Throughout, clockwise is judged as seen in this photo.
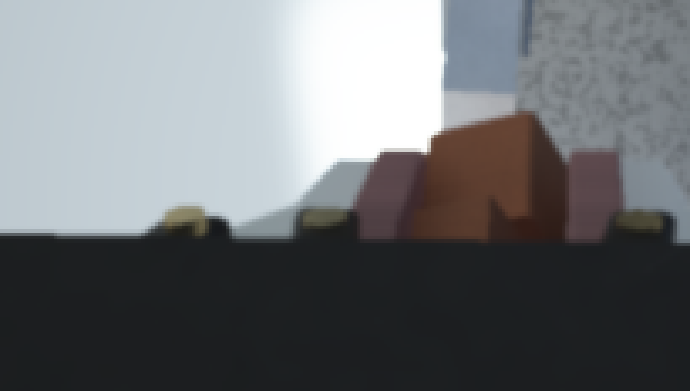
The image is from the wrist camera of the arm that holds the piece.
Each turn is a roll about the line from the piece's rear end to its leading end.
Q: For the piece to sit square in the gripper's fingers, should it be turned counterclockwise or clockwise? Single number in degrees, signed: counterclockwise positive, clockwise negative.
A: -20.5

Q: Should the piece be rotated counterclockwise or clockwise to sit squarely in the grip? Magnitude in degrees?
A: 20.5° clockwise
